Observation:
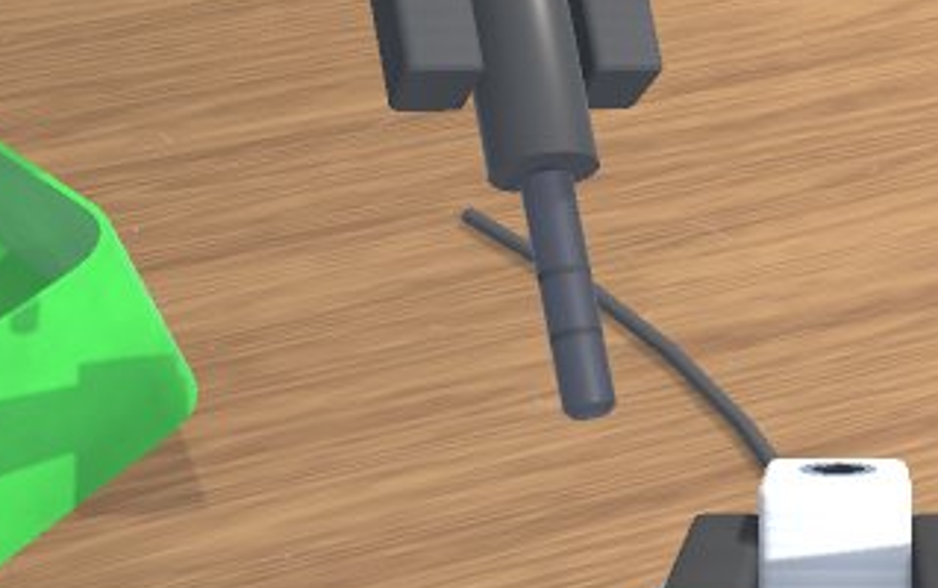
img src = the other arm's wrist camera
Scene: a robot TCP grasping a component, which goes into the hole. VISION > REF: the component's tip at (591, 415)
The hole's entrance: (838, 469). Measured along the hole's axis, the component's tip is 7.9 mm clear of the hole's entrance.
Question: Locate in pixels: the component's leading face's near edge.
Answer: (588, 413)
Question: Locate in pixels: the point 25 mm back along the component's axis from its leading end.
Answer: (552, 212)
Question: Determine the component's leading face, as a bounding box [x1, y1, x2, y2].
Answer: [572, 411, 610, 420]
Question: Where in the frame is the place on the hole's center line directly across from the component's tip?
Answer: (838, 406)
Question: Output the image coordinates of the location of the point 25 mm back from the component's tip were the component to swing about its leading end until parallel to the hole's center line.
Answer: (585, 199)
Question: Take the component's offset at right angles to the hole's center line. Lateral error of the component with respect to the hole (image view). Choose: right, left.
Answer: Left
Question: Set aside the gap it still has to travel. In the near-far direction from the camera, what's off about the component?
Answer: It's too near the camera.
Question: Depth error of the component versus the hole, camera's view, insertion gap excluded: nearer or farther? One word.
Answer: nearer
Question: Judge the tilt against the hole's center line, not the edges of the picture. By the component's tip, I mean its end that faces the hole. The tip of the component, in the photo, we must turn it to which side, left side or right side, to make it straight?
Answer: left
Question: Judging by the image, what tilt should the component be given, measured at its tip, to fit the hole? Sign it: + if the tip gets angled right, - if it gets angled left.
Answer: -11°
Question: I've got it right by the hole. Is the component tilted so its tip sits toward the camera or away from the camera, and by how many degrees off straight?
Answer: Tip toward the camera, 17°
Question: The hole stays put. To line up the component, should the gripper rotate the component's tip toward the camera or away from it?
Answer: Rotate the tip 17° away from the camera.
